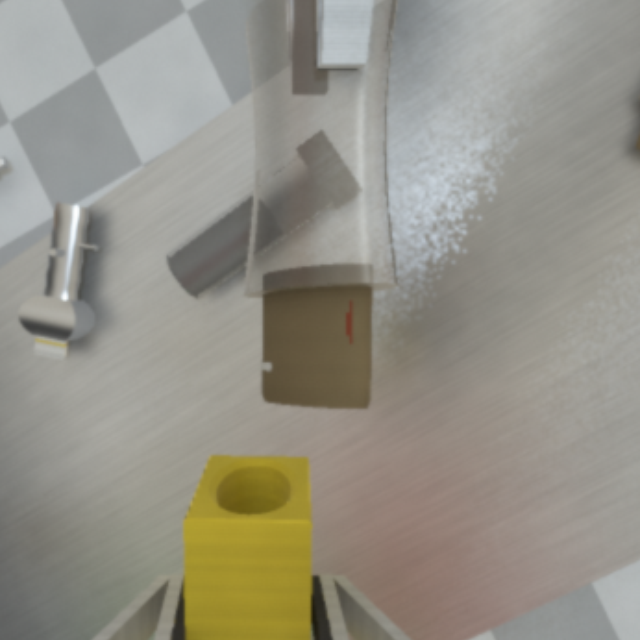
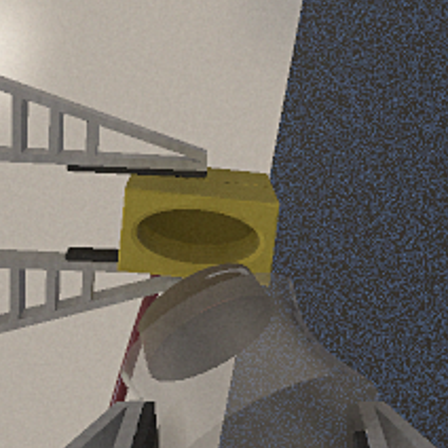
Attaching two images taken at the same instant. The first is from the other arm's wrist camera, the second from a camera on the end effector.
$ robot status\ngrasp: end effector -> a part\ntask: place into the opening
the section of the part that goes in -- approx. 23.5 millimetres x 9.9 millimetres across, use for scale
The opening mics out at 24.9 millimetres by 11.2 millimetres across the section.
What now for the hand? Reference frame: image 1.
Tilt the part's tail end 9° toward the viewer, pivoting on its tip. Twist it 35° clockwise, as seen from its tail end. Shift the part 8.7 mm to the left. Then slide it straight in.
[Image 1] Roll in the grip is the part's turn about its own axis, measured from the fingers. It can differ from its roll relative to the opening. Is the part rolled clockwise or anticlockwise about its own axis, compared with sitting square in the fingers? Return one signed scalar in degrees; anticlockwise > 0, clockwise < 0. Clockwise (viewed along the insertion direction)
+28
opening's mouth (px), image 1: [253, 483]
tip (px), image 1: [312, 404]
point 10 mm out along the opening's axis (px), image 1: [253, 418]
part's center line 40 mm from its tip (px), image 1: [315, 131]
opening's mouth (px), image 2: [198, 238]
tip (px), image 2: [194, 299]
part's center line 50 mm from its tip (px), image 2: [249, 422]
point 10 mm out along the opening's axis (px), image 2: [198, 251]
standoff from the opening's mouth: 12.3 mm
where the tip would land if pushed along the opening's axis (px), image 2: [194, 280]
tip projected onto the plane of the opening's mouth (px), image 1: [311, 483]
